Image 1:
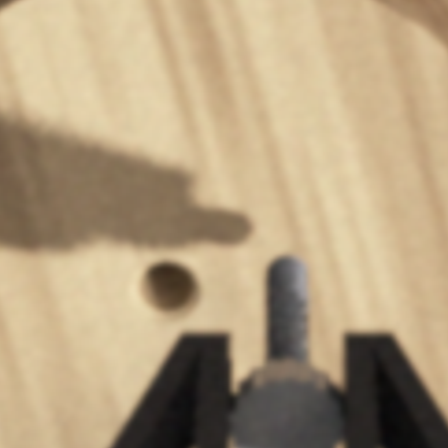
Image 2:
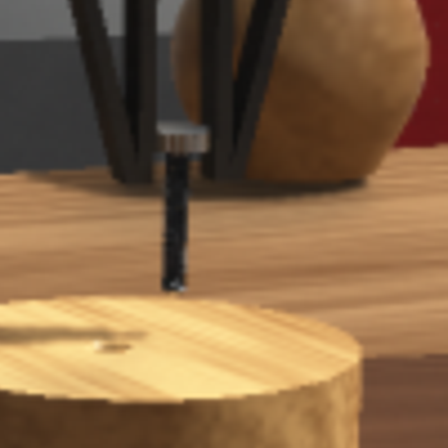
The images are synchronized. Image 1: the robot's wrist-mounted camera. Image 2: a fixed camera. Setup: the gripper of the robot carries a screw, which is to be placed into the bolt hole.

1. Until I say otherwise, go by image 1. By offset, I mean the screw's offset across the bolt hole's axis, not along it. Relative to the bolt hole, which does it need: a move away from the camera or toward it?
away
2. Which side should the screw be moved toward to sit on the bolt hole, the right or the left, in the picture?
left
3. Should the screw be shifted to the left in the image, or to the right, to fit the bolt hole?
It should be shifted to the left.
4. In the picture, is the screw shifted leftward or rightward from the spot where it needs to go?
It's shifted rightward.
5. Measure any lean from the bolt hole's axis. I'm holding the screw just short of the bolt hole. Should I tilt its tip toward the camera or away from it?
Away from the camera.
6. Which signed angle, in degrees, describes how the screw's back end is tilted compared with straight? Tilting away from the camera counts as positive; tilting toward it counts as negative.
+2°
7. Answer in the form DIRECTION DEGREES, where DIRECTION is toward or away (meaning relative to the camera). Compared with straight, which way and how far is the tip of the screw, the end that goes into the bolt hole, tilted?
toward 2
